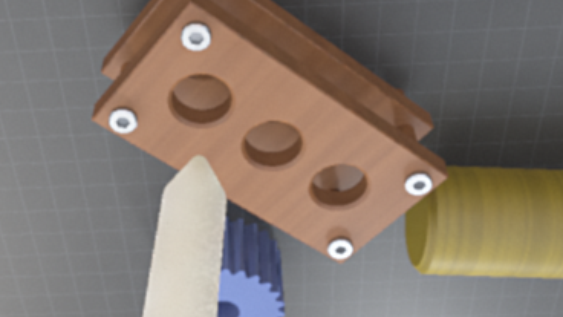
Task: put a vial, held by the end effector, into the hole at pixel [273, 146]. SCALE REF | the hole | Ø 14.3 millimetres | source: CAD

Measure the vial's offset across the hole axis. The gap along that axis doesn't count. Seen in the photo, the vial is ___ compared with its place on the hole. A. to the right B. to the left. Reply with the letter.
B
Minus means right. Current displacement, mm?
16.9 mm
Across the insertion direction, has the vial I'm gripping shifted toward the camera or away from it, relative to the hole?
It has shifted toward the camera.
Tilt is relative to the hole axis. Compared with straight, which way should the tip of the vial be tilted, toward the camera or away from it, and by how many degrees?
Away from the camera, 2°
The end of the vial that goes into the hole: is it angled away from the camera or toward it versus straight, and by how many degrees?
Toward the camera, 2°
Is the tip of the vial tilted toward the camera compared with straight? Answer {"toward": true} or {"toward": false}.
{"toward": true}
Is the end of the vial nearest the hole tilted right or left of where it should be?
right
